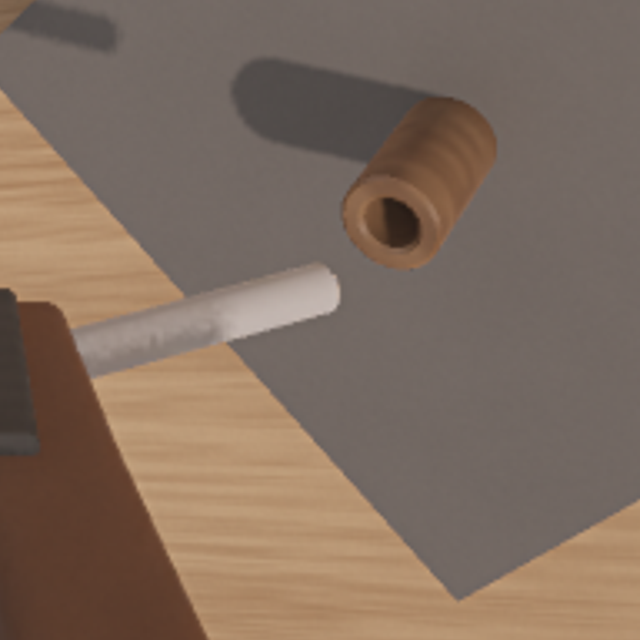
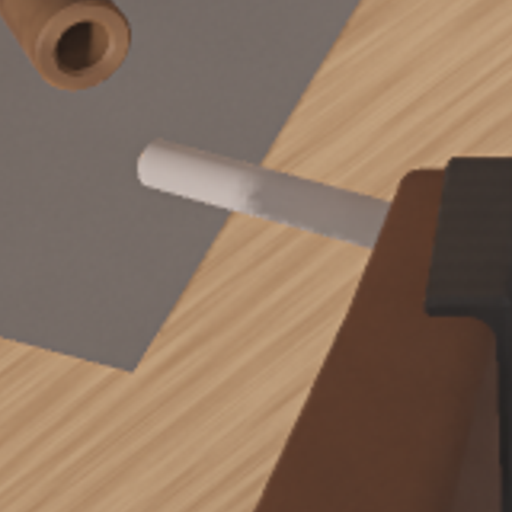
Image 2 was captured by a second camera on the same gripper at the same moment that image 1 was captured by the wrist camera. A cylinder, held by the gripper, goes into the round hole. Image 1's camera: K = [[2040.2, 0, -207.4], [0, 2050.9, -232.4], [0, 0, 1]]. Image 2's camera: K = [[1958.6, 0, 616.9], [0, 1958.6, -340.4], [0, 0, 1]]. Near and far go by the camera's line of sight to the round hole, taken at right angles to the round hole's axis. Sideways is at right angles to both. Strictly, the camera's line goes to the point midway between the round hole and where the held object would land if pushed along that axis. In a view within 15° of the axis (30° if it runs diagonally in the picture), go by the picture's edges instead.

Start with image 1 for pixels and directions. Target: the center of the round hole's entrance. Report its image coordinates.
(389, 224)
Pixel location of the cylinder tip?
(329, 285)
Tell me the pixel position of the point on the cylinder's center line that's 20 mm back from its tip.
(131, 340)
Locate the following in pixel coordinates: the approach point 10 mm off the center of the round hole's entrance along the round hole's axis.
(353, 275)
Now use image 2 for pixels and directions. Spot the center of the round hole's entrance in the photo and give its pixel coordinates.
(84, 47)
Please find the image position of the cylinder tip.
(147, 160)
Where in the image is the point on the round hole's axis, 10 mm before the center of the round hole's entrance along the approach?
(118, 94)
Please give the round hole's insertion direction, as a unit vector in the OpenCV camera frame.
[-0.54, -0.28, 0.80]
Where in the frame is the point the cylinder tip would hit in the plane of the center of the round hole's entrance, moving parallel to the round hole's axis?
(86, 75)
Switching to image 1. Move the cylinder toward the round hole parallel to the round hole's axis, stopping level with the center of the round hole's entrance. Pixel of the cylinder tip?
(393, 196)
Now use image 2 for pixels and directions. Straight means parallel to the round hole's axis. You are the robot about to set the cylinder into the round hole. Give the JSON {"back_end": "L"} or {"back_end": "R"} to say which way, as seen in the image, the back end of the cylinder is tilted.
{"back_end": "R"}
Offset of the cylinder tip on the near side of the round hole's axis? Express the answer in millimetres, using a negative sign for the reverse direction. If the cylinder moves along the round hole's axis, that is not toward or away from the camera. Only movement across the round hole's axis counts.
-2.8
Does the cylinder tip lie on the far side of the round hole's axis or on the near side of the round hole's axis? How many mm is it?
Far side, 2.8 mm
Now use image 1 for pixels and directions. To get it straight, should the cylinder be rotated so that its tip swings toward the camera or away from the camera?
Away from the camera
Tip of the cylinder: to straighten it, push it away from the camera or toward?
Away
